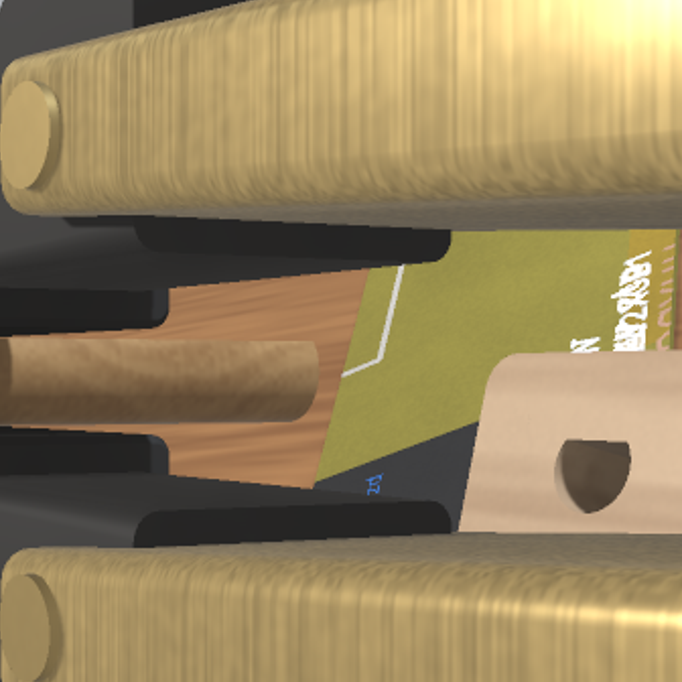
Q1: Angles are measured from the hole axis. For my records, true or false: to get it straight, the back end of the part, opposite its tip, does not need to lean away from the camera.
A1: False

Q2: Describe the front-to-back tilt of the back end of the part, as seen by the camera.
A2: Leaning toward the camera

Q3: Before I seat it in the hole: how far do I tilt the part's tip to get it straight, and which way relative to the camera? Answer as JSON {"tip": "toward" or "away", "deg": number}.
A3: {"tip": "toward", "deg": 3}

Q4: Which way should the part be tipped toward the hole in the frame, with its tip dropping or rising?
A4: dropping

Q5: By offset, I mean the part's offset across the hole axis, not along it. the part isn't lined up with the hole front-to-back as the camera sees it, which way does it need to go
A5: back, away from the camera
